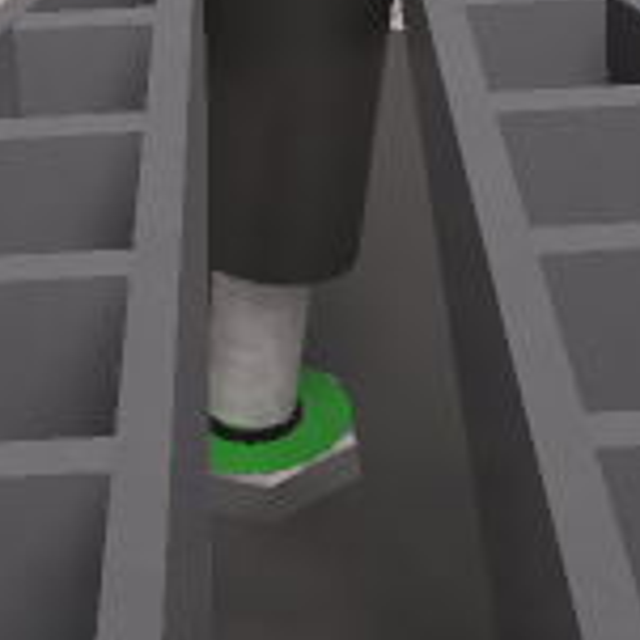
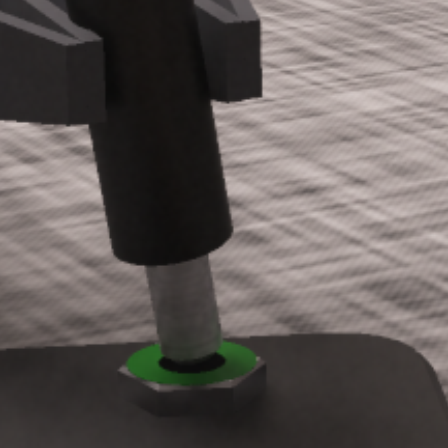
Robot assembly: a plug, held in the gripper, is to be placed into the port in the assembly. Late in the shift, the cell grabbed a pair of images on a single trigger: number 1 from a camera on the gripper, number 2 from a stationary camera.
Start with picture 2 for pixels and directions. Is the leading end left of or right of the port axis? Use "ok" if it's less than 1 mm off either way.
ok
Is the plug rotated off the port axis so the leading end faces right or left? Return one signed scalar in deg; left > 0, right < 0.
-8
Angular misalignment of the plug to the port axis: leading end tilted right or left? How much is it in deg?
Right, 8 degrees
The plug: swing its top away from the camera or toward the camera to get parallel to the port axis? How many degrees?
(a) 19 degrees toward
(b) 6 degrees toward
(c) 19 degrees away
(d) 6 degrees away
d
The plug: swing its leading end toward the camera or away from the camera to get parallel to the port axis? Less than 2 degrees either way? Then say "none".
Toward
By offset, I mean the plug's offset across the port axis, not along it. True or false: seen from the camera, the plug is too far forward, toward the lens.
False
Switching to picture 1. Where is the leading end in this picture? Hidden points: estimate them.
(245, 413)
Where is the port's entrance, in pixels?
(253, 414)
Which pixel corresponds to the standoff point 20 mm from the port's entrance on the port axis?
(231, 99)
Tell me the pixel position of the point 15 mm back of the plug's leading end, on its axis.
(275, 174)
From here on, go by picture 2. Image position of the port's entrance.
(192, 362)
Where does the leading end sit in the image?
(193, 353)
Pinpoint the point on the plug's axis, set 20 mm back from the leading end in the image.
(155, 142)
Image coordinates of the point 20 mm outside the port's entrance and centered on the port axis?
(186, 138)
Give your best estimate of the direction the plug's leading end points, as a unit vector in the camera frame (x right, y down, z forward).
[0.13, 0.93, 0.33]
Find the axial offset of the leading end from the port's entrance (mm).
0.5 mm
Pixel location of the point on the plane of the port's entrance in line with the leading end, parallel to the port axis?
(193, 359)
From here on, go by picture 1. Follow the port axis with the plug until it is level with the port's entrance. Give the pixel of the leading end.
(246, 421)
